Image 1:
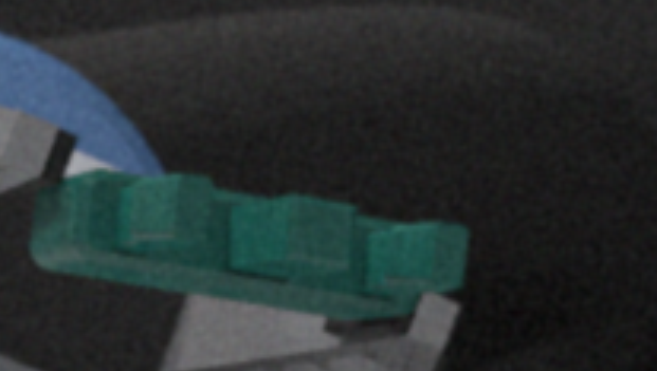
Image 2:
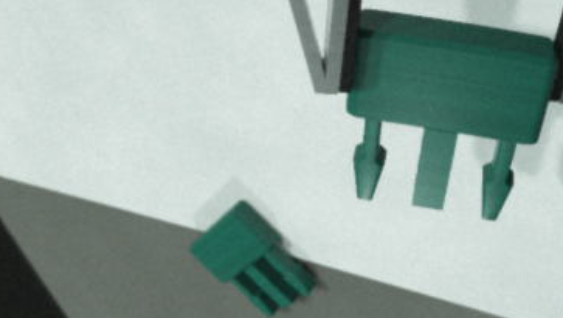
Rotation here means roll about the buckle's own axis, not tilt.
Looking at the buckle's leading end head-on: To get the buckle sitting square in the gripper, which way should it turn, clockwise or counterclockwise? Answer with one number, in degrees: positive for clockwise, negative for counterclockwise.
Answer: +14

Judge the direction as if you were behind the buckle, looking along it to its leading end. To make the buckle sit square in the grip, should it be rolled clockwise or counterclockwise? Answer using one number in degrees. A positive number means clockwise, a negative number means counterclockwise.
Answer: -14

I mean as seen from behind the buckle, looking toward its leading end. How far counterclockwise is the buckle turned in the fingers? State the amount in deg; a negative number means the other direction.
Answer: -14

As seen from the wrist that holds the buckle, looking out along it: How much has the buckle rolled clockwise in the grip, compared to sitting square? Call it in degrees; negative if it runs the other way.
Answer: +14
